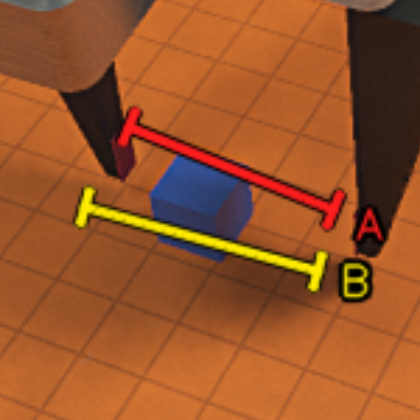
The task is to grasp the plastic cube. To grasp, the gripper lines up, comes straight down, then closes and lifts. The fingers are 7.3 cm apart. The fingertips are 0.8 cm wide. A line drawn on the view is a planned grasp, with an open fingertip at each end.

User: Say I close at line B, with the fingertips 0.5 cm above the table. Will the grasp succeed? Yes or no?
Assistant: Yes
